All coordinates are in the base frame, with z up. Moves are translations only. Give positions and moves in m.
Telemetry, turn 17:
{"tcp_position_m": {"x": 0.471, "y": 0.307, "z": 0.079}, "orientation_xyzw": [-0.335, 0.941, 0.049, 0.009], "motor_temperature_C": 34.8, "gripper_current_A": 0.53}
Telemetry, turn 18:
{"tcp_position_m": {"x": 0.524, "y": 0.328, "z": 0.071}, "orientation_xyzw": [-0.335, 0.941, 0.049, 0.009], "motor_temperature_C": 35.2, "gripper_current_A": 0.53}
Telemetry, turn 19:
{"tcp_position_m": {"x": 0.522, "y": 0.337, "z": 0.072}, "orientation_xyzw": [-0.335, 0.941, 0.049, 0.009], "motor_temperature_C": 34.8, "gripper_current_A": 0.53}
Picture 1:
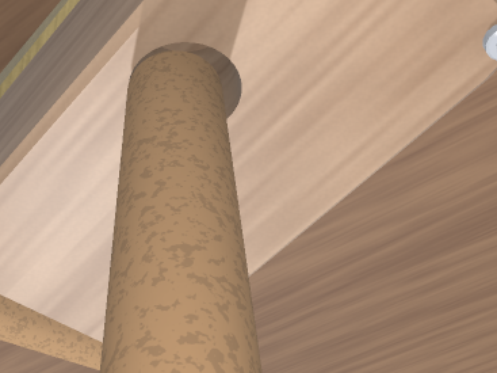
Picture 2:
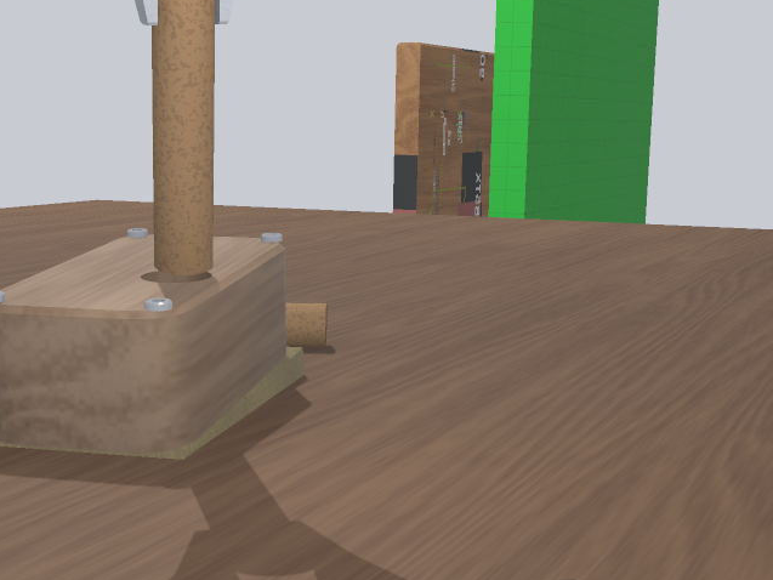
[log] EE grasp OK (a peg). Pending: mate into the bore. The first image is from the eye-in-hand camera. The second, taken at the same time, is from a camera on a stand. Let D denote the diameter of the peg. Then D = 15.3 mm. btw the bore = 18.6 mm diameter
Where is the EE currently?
{"x": 0.522, "y": 0.337, "z": 0.072}

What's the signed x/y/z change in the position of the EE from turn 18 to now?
{"x": -0.002, "y": 0.009, "z": 0.001}
